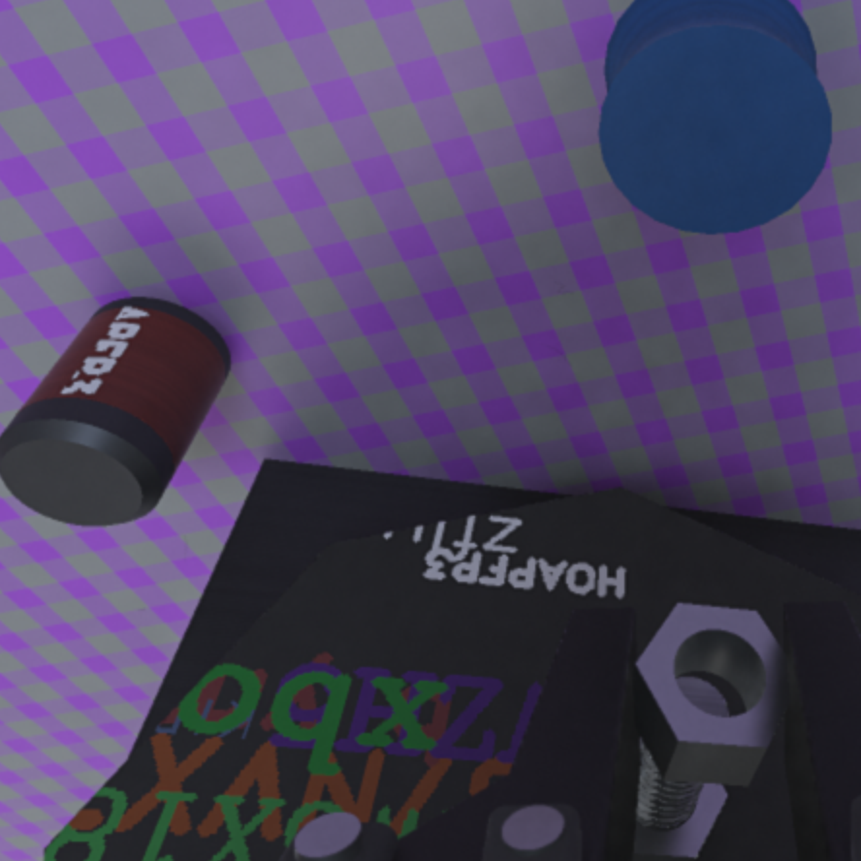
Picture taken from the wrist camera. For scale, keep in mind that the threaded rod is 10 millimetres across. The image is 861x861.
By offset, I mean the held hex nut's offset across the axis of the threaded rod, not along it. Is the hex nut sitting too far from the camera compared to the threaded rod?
No

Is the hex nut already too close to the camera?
Yes
